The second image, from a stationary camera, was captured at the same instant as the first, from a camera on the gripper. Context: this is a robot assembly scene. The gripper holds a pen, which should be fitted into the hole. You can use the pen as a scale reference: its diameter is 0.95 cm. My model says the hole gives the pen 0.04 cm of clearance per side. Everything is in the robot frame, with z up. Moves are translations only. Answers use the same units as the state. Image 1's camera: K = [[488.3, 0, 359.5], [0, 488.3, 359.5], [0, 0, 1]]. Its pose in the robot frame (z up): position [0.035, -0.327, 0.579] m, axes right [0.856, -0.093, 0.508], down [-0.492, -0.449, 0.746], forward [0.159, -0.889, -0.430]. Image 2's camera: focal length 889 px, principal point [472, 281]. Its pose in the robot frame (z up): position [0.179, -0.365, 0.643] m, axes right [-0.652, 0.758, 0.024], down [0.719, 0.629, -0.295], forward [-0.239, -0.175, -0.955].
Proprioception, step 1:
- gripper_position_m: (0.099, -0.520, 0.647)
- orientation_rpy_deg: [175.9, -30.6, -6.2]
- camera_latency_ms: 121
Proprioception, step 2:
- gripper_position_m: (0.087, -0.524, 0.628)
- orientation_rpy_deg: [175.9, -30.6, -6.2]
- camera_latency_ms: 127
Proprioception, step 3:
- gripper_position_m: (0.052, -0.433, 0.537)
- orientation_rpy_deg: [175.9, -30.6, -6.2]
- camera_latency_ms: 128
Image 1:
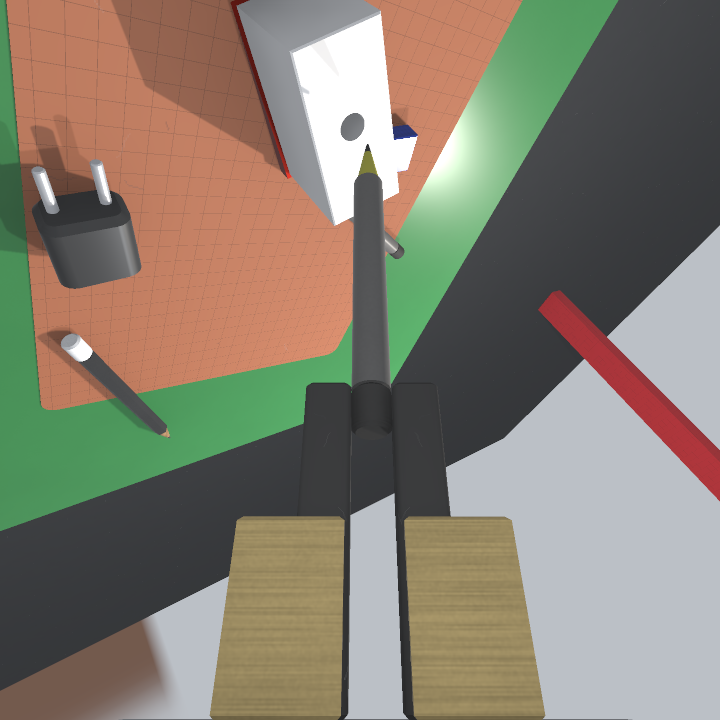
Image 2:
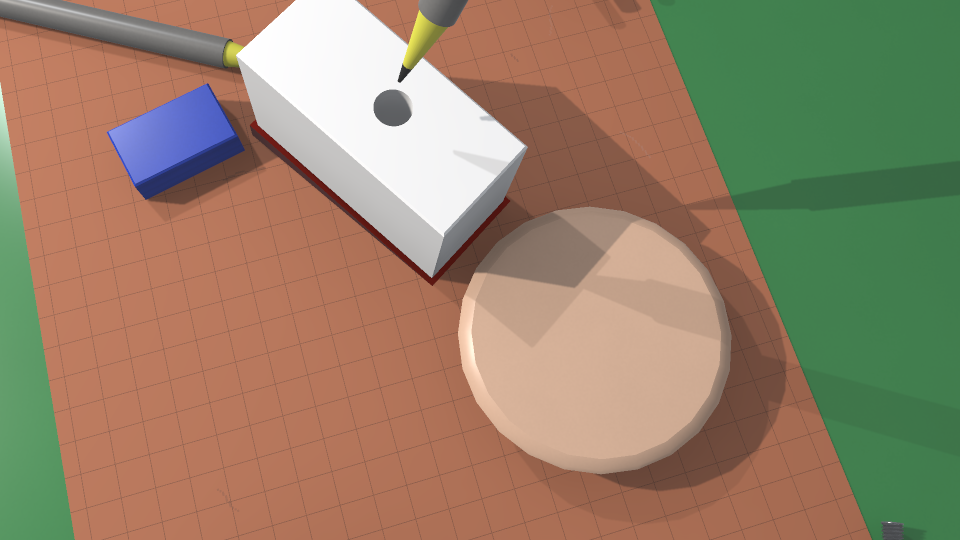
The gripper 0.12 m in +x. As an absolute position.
(0.172, -0.433, 0.537)

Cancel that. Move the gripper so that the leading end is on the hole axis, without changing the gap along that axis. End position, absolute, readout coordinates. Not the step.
(0.054, -0.433, 0.537)

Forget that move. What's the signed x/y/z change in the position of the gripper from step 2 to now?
(-0.035, 0.091, -0.091)
